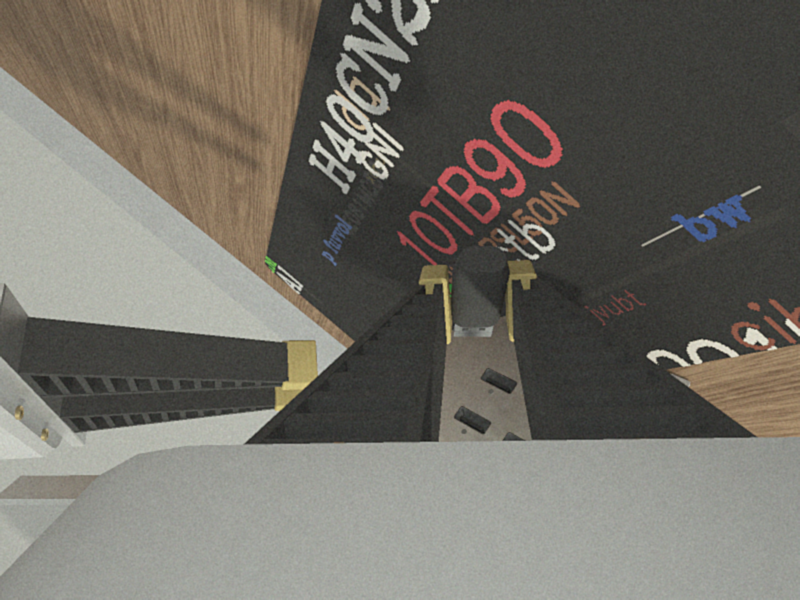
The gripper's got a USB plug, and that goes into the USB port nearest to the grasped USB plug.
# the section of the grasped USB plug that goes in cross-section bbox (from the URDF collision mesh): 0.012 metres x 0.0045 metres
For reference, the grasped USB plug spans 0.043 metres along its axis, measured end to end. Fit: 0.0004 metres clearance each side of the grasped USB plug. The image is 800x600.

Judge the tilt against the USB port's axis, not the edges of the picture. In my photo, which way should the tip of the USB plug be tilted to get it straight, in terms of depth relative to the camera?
Toward the camera
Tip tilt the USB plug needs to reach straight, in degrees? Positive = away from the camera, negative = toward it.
-10°
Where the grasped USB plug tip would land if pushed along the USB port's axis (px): (484, 384)
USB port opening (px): (498, 380)
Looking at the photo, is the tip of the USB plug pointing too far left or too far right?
It's pointing too far left.
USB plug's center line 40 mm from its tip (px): (482, 264)
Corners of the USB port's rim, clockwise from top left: (487, 368), (517, 382), (510, 393), (480, 378)
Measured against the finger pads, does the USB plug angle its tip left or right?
Left
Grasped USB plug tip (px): (472, 330)
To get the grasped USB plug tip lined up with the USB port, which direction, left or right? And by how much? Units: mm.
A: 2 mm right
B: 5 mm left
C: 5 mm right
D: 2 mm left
C
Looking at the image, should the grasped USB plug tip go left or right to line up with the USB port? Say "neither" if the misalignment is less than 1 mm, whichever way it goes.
Right
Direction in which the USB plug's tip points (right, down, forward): [0.05, 0.48, 0.88]
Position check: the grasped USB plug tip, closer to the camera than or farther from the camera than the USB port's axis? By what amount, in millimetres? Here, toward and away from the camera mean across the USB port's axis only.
0 mm
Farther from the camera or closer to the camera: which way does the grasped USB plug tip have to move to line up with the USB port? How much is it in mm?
0 mm
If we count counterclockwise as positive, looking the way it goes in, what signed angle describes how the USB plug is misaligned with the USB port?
35°
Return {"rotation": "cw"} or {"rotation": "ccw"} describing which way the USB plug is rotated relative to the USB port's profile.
{"rotation": "ccw"}
